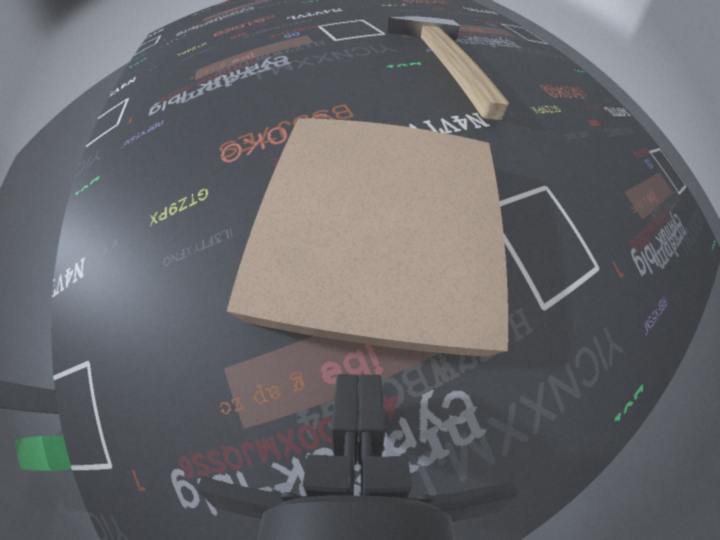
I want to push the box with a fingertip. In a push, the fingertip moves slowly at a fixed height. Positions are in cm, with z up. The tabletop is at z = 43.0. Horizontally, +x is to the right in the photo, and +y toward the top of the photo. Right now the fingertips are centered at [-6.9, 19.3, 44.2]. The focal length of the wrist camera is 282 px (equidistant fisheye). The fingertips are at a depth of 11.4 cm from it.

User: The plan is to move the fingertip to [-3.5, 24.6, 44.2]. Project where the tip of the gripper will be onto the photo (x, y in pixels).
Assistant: [429, 281]

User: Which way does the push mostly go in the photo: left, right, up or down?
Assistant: up

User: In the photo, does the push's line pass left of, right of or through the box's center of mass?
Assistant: Right of it

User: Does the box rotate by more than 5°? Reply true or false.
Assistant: true

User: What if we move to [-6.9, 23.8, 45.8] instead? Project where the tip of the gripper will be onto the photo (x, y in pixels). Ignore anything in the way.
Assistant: [358, 287]

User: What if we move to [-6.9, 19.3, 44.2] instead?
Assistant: [360, 395]

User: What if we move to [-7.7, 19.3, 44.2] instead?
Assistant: [340, 395]
